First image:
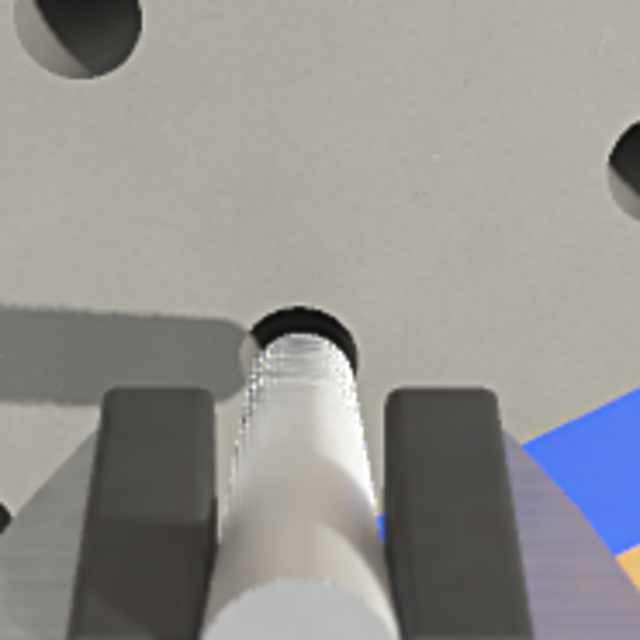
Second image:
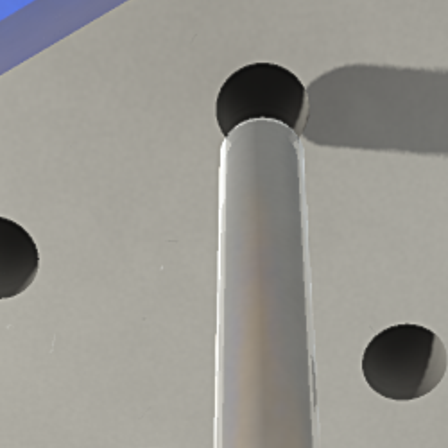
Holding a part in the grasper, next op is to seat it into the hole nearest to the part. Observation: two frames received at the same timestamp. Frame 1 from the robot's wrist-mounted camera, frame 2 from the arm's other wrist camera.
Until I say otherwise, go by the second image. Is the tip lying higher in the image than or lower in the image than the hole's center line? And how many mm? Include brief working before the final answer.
Tip at (262, 149), hole at (262, 109)
Gap along the axis ≈ 7.9 mm
Pushed straight in, it lands at (260, 127)
Its miss has a component of 17.9 px toward the bottom of the picture
Scale that way ≈ 9.48 px/mm
Offset = 17.9 / 9.48 = 1.9 mm
=> lower, 1.9 mm

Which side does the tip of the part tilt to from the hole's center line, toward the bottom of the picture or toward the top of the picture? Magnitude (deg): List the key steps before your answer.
Tip at (262, 149)
30 mm back along its center line: (266, 369)
If it were straight, that would be at (268, 259)
The difference has a component of 119.4 px toward the bottom of the picture
At about 11.61 px/mm, that's 119.4 / 11.61 = 10.3 mm
Its rear end leans asin(10.3 / 30) = 20° that way, so its tip points toward the top of the picture
=> up, 20 degrees
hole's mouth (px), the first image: (299, 360)
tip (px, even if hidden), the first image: (301, 383)
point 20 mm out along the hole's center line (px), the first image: (298, 479)
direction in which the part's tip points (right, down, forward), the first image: [0.00, -0.19, 0.98]
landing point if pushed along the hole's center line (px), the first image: (300, 339)
